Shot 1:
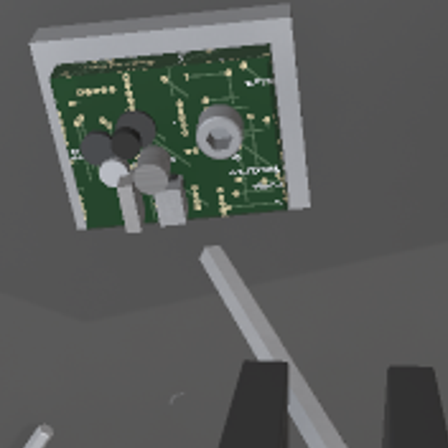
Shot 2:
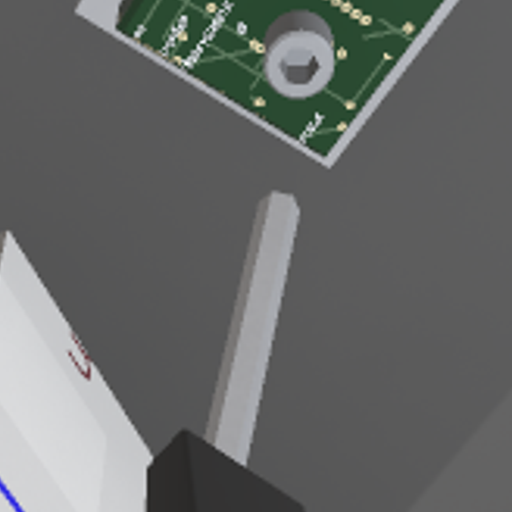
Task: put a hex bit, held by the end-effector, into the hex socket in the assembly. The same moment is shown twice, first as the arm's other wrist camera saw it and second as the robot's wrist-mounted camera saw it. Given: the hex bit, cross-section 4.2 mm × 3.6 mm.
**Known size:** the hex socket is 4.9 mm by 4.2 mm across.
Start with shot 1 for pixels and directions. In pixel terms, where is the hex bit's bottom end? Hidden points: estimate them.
[212, 256]
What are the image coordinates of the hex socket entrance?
[219, 139]
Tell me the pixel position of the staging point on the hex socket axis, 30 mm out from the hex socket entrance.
[211, 219]
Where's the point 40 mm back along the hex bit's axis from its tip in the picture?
[302, 404]
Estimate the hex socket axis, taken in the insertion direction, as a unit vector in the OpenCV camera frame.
[-0.04, -0.57, 0.82]
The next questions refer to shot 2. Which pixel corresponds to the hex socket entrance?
[299, 66]
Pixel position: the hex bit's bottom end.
[279, 204]
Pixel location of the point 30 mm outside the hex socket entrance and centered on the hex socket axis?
[304, 193]
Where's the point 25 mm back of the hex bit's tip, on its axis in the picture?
[236, 401]
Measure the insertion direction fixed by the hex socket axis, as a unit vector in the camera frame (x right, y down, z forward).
[0.05, -0.70, 0.72]
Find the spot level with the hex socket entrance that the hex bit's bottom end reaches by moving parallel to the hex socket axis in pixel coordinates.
[276, 51]
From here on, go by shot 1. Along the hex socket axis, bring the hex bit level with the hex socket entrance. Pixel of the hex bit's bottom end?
[221, 155]
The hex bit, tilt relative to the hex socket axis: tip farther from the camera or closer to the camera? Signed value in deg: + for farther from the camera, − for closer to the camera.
5
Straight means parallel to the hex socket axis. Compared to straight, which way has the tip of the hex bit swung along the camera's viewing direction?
Away from the camera
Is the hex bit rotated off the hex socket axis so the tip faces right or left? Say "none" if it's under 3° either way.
left
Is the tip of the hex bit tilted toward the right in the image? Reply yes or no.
no
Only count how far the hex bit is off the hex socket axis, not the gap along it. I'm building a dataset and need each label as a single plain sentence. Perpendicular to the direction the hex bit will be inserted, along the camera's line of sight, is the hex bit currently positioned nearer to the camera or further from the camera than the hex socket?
It is positioned further from the camera.
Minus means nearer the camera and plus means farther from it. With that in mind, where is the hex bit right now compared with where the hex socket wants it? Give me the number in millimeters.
+3.2 mm
